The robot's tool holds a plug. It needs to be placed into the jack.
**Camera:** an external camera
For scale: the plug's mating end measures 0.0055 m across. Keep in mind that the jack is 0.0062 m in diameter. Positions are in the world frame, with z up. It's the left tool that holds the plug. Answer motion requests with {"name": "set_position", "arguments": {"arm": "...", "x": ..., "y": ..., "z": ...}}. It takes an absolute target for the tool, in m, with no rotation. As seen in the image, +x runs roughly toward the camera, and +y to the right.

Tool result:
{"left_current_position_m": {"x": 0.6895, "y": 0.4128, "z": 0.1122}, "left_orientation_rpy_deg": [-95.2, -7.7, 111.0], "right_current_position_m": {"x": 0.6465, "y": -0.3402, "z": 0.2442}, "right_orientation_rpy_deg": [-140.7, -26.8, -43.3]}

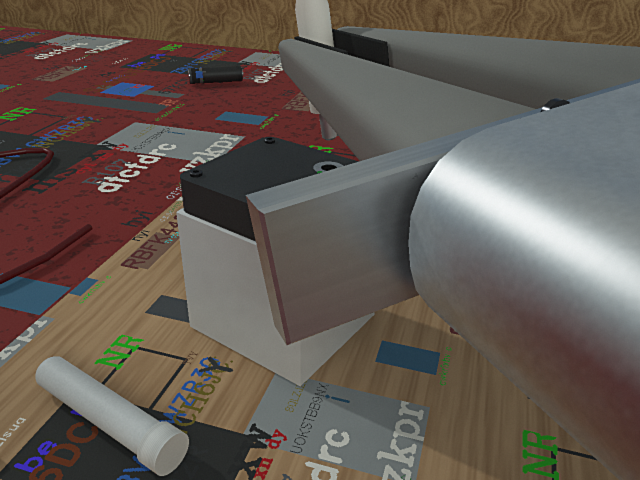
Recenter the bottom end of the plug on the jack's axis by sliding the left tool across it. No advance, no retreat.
{"name": "set_position", "arguments": {"arm": "left", "x": 0.6896, "y": 0.4128, "z": 0.1122}}
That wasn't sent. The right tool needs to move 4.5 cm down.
{"name": "set_position", "arguments": {"arm": "right", "x": 0.6465, "y": -0.3402, "z": 0.1992}}
